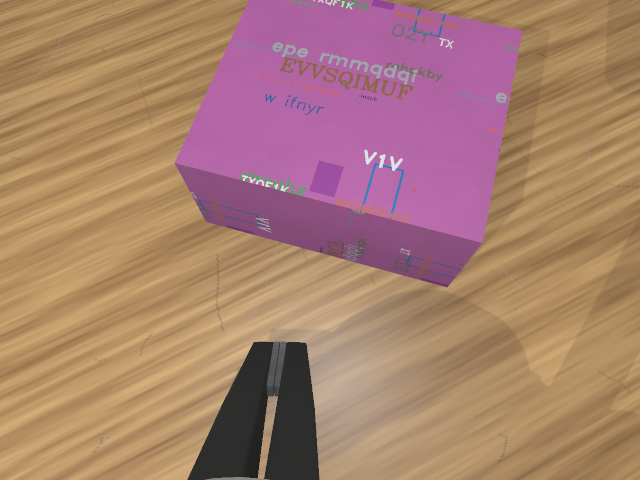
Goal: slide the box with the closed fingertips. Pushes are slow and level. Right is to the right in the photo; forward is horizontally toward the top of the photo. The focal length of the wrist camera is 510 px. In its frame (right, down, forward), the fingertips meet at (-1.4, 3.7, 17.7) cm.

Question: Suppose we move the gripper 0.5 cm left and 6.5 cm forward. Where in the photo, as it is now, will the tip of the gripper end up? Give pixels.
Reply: (273, 179)

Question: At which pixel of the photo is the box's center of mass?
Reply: (354, 132)

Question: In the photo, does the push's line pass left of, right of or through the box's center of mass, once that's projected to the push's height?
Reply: Left of it

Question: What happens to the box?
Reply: It slides, and turns clockwise by about 15° (seen from above).

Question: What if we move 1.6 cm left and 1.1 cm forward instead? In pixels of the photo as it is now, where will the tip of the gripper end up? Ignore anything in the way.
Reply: (236, 315)
